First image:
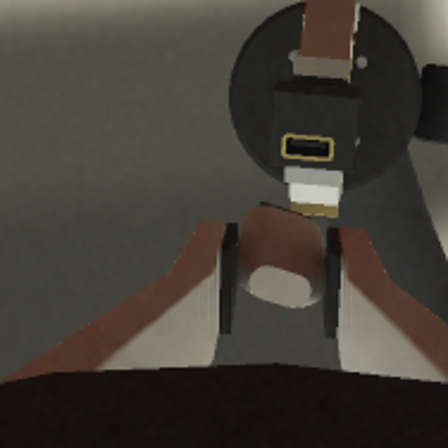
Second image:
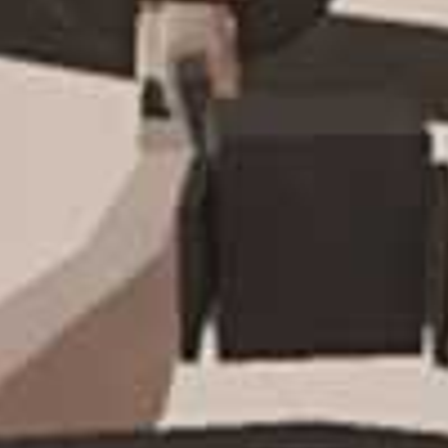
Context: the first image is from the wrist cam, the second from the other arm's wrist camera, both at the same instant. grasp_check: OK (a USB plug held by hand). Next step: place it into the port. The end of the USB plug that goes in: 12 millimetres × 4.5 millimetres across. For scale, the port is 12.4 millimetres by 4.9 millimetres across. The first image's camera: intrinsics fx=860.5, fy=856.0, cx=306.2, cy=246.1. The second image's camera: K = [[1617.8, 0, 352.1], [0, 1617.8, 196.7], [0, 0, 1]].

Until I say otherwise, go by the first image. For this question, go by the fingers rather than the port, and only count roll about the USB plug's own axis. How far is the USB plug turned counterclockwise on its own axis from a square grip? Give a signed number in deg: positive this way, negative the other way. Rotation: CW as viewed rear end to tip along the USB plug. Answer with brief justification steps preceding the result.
Across its tip, its midline runs from [257, 209] to [308, 225]
Square in the fingers, that would run from [256, 216] to [309, 218]
So it's rolled about 16° clockwise
So: -16
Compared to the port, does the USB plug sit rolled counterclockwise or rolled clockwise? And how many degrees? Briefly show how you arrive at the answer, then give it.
Across its tip, its midline runs from [257, 209] to [308, 225]
Matched to the port, that would run from [256, 215] to [309, 219]
So it's rolled about 14° clockwise
So: Clockwise, 14°
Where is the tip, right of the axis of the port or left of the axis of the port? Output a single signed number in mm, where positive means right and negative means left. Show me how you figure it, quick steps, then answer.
Tip at [282, 217], port at [307, 147]
Gap along the axis ≈ 51.2 mm
Pushed straight in, it lands at [296, 158]
Its miss has a component of 11.2 px left
Scale that way ≈ 3.57 px/mm
Offset = 11.2 / 3.57 = 3.1 mm
So: -3.1
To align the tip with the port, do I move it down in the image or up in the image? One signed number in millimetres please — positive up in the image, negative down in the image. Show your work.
Tip at [282, 217], port at [307, 147]
Gap along the axis ≈ 51.2 mm
Pushed straight in, it lands at [296, 158]
Its miss has a component of 10.9 px down in the image
Scale that way ≈ 3.46 px/mm
Offset = 10.9 / 3.46 = 3.2 mm
So: 3.2
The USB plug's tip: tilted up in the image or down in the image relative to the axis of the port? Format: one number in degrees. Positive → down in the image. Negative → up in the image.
3
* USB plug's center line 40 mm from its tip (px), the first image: [280, 278]
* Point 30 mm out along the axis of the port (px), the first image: [301, 177]
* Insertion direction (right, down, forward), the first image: [0.05, -0.36, 0.93]
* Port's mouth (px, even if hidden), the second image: [261, 213]
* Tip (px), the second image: [201, 116]
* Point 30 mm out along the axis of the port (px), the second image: [238, 138]
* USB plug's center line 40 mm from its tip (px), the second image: [199, 38]
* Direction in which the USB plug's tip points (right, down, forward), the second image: [0.09, 0.37, -0.93]
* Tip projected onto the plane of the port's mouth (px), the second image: [230, 239]
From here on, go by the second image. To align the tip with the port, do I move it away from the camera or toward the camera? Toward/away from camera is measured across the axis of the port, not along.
Toward
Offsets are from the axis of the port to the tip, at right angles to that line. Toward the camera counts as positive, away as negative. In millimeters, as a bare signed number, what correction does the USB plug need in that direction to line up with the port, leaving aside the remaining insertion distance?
1.9
